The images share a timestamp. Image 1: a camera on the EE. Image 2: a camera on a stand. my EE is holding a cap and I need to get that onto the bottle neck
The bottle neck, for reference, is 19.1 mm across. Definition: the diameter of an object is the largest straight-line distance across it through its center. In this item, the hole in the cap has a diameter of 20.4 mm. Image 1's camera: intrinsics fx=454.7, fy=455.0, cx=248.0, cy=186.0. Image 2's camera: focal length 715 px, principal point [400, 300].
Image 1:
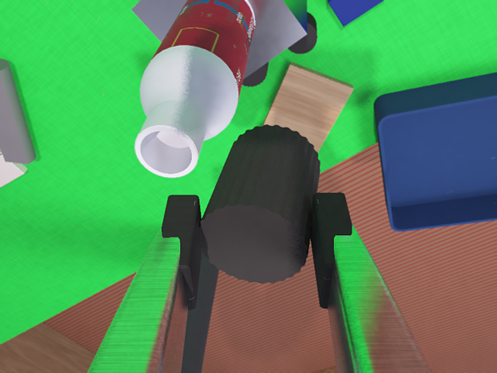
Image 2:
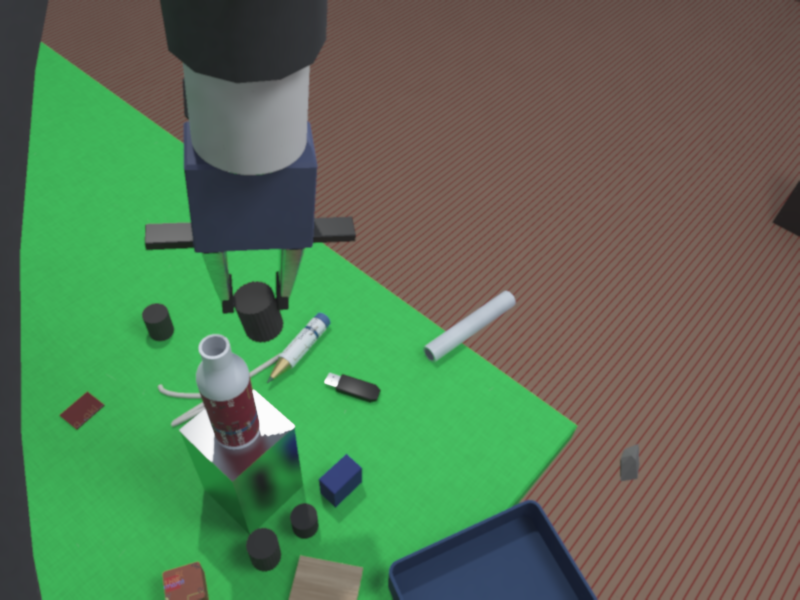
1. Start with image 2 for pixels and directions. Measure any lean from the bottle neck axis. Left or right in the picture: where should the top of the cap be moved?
Right
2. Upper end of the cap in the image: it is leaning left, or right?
left
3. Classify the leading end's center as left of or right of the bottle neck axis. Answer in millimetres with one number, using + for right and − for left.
+33
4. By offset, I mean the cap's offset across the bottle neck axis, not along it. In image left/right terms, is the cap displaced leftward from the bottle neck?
No
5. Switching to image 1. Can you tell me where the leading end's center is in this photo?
[274, 164]
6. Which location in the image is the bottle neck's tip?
[166, 153]
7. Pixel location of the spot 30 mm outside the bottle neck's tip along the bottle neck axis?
[137, 223]
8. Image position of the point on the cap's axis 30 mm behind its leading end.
[252, 244]
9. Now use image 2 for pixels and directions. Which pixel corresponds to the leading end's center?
[264, 326]
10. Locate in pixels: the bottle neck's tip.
[214, 346]
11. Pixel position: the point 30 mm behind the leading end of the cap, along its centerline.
[253, 297]
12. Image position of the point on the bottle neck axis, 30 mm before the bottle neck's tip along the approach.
[206, 317]
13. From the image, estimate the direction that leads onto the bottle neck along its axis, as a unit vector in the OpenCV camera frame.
[-0.04, 0.62, 0.78]
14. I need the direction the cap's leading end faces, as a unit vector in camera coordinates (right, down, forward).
[0.07, 0.60, 0.80]
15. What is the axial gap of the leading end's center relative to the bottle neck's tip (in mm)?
9 mm
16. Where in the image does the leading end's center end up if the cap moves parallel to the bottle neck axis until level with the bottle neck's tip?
[265, 334]
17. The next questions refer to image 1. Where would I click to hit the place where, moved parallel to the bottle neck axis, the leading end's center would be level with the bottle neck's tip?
[275, 145]
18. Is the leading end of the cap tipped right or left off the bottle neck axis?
Right
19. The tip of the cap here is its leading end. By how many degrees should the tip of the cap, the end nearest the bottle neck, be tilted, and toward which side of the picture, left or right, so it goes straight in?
6° to the left
